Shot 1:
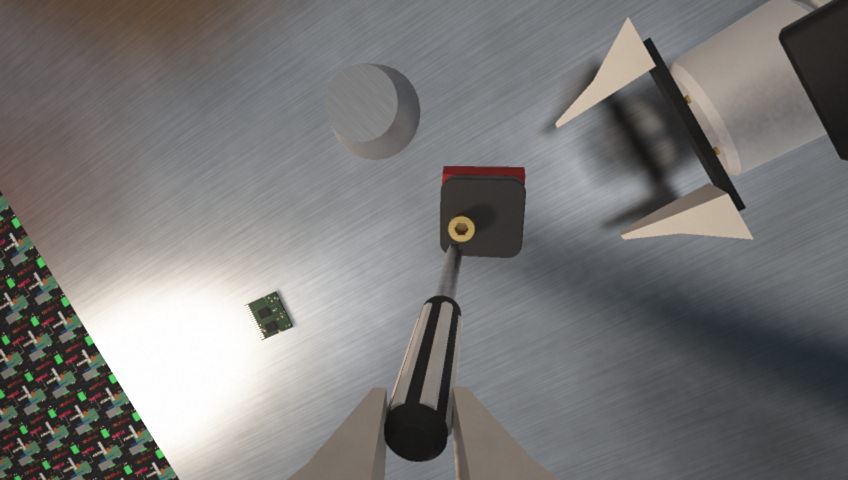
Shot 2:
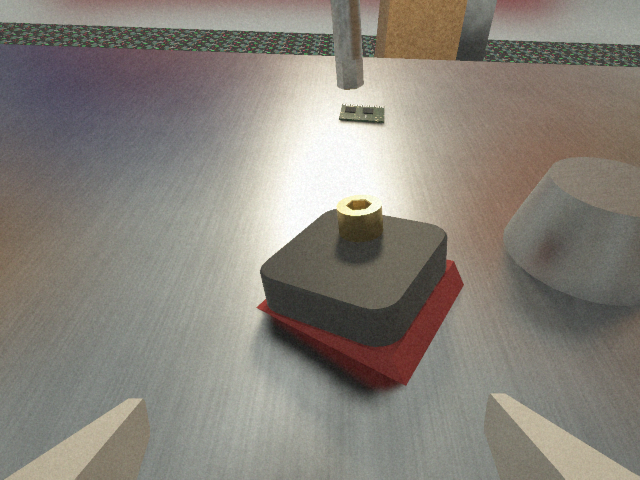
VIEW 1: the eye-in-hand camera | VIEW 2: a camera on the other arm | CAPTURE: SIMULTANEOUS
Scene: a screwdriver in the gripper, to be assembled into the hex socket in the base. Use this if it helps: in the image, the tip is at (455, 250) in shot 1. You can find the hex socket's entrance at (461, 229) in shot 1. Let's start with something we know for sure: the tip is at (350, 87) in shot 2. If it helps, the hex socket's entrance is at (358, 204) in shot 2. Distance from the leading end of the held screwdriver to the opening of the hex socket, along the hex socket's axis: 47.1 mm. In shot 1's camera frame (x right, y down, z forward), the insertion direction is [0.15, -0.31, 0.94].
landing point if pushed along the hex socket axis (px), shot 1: (459, 229)
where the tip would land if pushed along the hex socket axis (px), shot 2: (360, 203)
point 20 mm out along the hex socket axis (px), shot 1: (459, 237)
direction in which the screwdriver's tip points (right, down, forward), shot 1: [0.14, -0.29, 0.95]

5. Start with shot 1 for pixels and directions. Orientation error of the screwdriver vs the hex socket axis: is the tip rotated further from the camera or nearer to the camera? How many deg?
further, 1.3°

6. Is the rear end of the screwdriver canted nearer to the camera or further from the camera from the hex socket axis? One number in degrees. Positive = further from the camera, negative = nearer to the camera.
-1.3
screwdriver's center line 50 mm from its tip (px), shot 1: (448, 280)
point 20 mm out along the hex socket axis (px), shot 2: (355, 159)
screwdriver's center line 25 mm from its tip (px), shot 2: (345, 10)

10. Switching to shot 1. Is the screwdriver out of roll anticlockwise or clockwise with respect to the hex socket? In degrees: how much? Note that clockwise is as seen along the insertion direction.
0.0°
